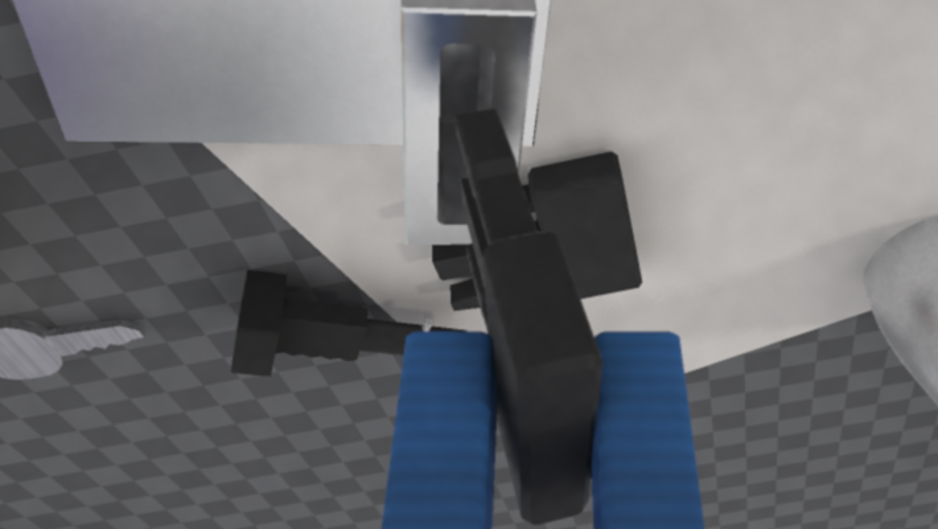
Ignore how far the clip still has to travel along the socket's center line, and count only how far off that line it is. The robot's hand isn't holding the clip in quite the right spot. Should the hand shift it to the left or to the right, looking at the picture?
It should shift it to the left.

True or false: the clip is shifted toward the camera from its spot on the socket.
False

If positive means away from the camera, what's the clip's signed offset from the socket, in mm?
+4.7 mm

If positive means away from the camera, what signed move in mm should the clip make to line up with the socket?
-4.7 mm

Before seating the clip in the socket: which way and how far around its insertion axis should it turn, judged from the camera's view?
clockwise 6°

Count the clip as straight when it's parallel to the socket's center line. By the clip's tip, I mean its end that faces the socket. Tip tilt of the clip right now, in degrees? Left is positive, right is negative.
+9°

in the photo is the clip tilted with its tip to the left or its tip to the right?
left
